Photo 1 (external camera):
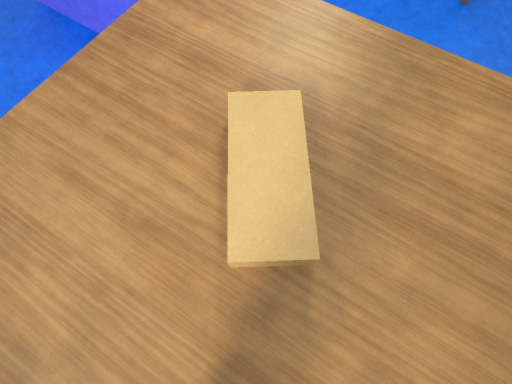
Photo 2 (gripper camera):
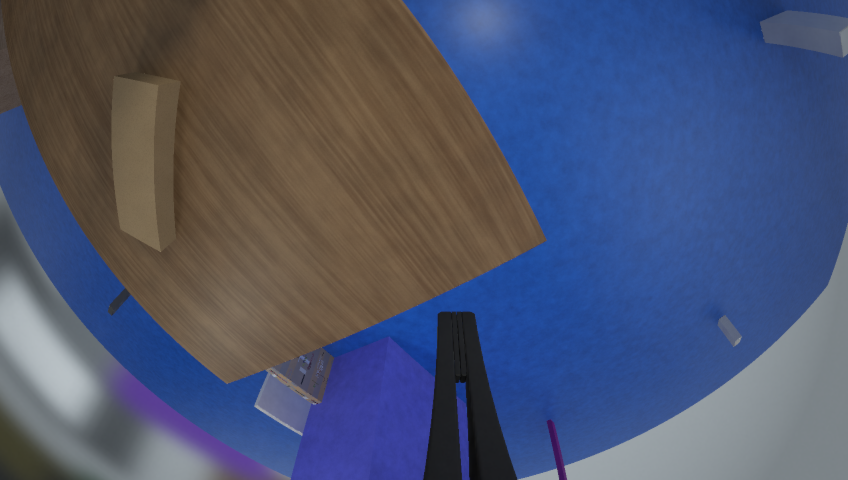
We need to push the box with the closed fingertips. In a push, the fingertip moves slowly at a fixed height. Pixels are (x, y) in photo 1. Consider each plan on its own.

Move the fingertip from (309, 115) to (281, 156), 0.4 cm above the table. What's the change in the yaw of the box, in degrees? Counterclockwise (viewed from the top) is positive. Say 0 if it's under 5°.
16

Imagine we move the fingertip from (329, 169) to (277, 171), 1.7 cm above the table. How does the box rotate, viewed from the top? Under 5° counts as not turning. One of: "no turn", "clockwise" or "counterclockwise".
no turn

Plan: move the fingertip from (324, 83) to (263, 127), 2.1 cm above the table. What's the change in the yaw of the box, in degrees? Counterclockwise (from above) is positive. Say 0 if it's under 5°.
25
